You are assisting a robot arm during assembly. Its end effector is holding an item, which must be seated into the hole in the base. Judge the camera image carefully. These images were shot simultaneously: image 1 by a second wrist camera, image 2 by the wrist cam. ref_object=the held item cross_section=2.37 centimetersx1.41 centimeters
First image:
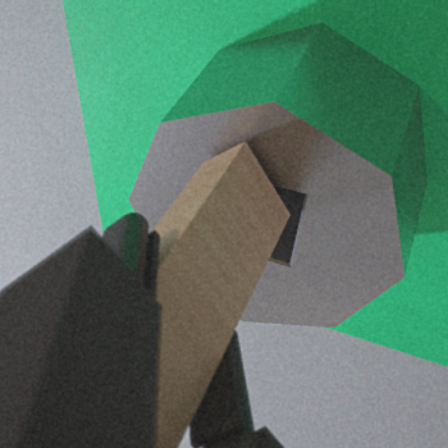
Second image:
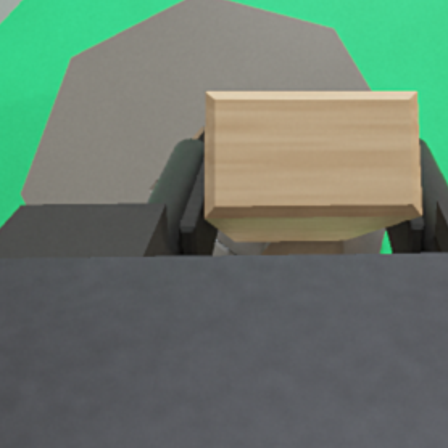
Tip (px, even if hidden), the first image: (248,186)
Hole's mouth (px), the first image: (267,224)
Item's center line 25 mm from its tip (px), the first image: (215,240)
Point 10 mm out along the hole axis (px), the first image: (256,247)
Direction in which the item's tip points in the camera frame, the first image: [0.42, -0.67, 0.61]
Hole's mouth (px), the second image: (225,196)
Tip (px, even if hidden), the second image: (289,209)
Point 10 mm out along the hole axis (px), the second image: (219,189)
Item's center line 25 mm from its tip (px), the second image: (294,198)
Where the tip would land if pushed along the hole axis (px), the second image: (290,209)
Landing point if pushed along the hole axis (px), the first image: (250,182)

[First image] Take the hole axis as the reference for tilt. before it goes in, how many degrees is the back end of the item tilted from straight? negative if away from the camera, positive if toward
+4°

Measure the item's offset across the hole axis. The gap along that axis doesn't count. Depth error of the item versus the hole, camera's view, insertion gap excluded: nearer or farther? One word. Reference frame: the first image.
nearer

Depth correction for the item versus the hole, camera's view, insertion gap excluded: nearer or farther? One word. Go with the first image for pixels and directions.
farther

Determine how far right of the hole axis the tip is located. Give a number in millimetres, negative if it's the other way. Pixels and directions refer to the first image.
-9.8

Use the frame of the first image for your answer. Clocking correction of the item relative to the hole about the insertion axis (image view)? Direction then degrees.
CW 39 deg

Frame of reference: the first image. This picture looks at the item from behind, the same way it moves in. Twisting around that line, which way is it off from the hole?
Counterclockwise.

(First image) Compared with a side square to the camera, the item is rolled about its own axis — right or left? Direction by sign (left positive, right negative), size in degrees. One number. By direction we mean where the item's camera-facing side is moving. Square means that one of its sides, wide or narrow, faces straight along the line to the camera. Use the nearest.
-31
